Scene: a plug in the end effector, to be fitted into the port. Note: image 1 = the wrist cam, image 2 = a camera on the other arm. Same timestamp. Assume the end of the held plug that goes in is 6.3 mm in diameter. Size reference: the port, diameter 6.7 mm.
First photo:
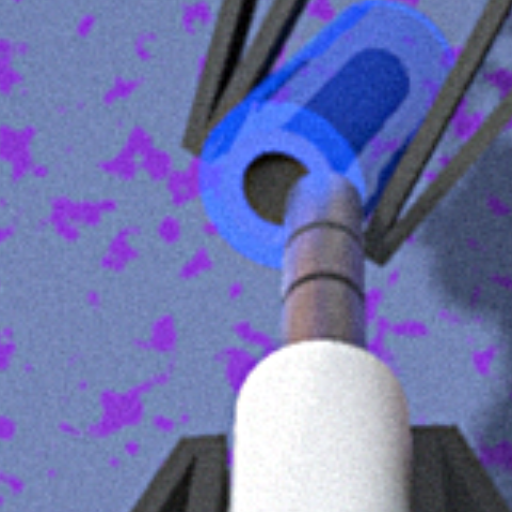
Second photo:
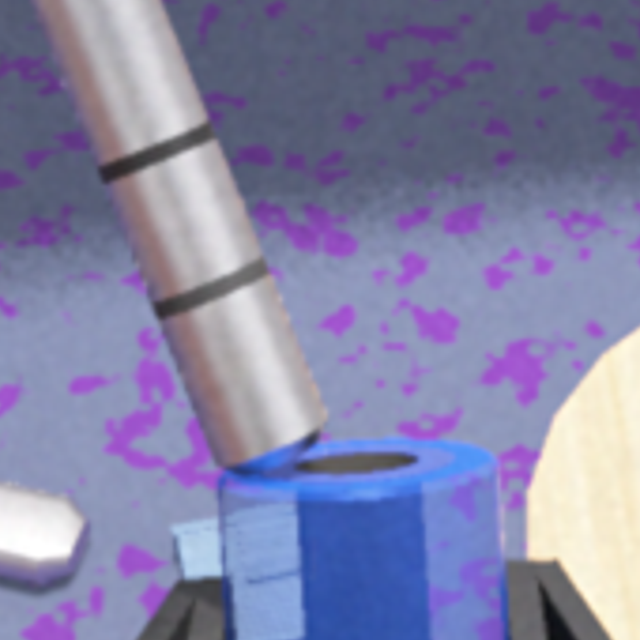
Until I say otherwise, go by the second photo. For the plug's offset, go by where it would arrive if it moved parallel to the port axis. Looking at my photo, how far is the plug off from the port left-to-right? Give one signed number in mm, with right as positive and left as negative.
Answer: -4.0 mm
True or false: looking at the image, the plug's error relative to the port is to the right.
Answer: False
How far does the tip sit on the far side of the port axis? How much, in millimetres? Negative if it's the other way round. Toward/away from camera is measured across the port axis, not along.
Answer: -1.4
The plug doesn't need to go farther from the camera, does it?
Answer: Yes, it does.
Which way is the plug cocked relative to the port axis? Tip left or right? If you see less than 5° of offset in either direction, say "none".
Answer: right
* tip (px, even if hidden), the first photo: (324,200)
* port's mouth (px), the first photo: (278,188)
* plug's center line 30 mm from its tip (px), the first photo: (323,416)
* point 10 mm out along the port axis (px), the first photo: (238,232)
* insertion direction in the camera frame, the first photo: [0.31, -0.19, 0.93]
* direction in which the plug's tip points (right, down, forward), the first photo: [0.01, -0.32, 0.95]
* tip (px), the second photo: (278,458)
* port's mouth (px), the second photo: (356,463)
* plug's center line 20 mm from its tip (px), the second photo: (135,99)
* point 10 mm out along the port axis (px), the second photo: (345,271)
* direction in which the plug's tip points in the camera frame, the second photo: [0.38, 0.92, -0.06]
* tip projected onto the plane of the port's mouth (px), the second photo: (279,473)
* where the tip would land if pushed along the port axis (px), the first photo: (327,197)
